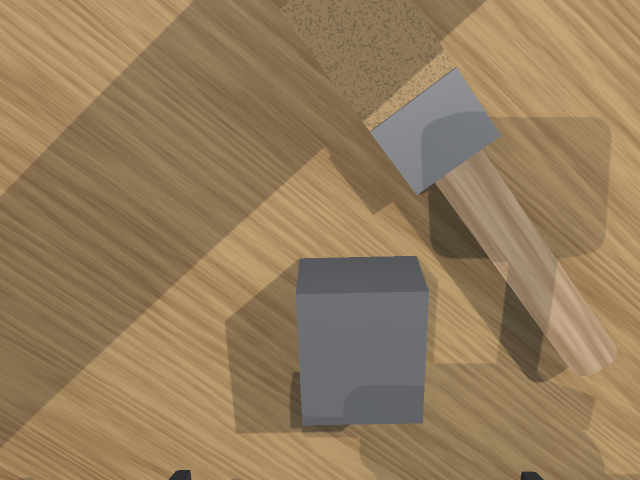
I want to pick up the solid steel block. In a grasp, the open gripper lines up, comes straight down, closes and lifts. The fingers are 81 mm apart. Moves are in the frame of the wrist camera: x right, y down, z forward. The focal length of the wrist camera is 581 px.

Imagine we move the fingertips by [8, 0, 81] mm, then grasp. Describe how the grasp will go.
It's held firmly, and lifts cleanly.
